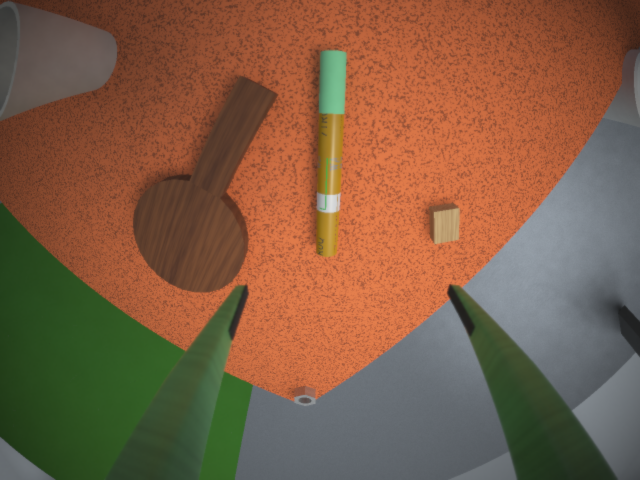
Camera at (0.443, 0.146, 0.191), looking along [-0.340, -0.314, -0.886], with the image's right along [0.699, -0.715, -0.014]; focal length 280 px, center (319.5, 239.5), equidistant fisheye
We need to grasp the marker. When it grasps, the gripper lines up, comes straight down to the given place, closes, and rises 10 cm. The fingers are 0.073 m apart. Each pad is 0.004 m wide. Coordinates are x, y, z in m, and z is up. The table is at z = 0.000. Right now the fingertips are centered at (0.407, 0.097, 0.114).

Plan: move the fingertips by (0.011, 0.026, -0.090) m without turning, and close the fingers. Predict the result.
The fingers miss it, and close on air.

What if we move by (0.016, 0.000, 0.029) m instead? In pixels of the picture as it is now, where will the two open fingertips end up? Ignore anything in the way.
(259, 325) and (520, 314)

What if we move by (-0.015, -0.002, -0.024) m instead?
(244, 276) and (405, 278)

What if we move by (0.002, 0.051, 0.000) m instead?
(139, 192) and (362, 186)

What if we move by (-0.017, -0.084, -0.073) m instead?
(353, 306) and (448, 303)
